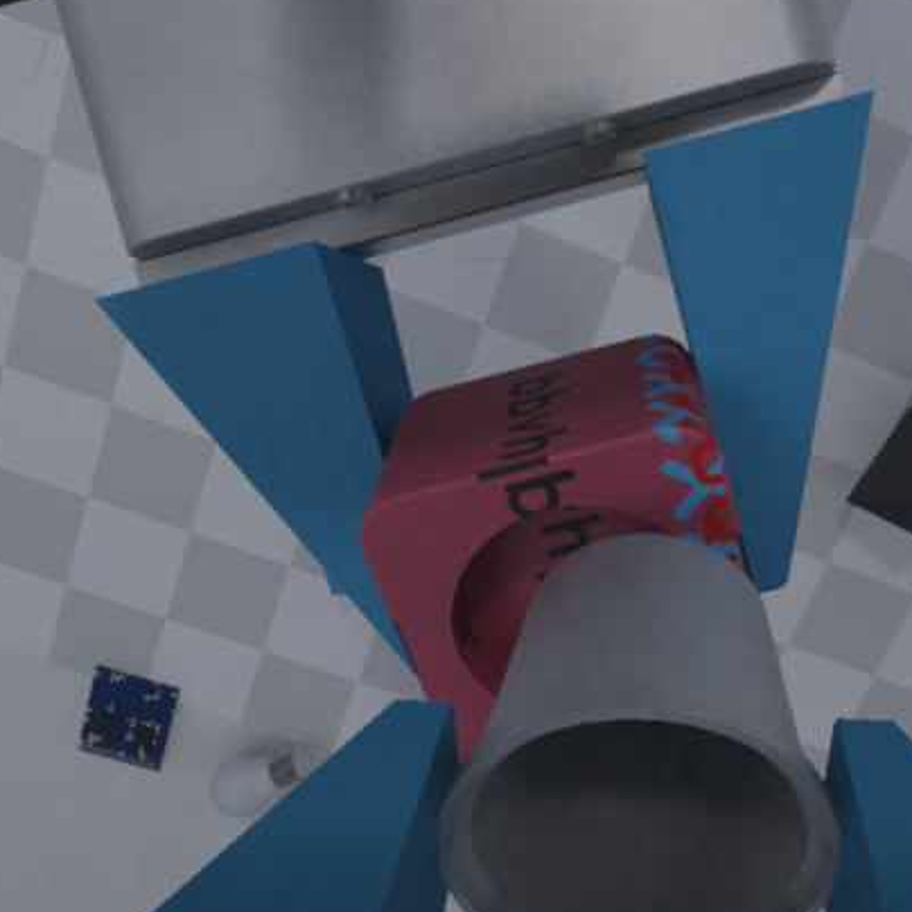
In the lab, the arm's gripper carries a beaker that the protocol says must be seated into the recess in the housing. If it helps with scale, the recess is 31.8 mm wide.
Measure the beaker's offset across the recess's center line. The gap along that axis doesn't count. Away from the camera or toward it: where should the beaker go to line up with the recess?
Away from it

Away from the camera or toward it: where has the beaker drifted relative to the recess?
Toward it

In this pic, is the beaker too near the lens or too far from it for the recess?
Too near

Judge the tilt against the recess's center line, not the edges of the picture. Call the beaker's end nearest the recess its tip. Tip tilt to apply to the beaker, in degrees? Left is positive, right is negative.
+5°

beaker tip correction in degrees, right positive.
-5

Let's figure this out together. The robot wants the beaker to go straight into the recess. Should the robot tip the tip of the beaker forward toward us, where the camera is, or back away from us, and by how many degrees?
Back away from us, 4 degrees.

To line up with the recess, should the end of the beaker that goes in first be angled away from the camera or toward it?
away

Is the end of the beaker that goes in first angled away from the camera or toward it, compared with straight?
toward

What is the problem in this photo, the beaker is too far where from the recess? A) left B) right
B

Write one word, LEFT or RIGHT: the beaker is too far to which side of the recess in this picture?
RIGHT
